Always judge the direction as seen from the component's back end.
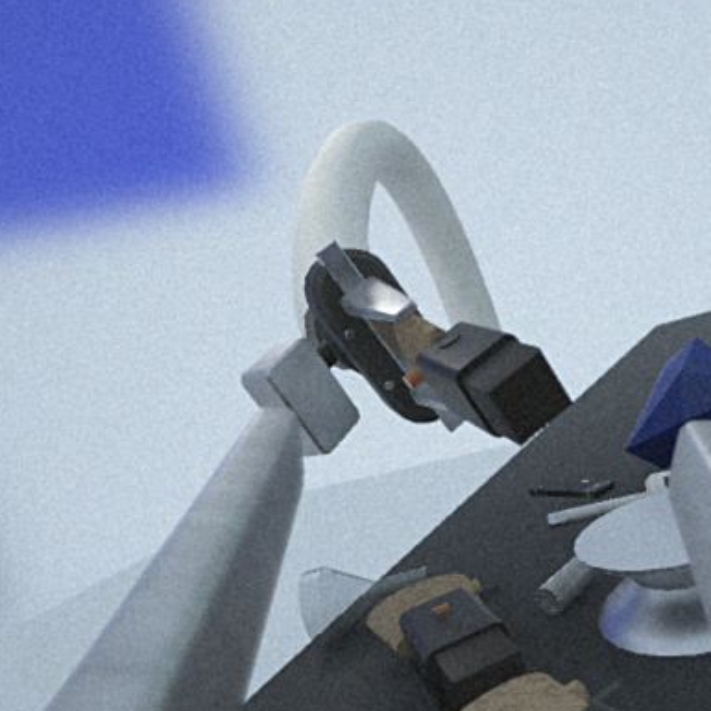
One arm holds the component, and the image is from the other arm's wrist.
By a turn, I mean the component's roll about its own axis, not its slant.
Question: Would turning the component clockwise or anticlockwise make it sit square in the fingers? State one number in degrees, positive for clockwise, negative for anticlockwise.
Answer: 2
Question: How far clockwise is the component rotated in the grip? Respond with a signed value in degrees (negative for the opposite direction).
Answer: -2
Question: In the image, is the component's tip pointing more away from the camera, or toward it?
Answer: Toward
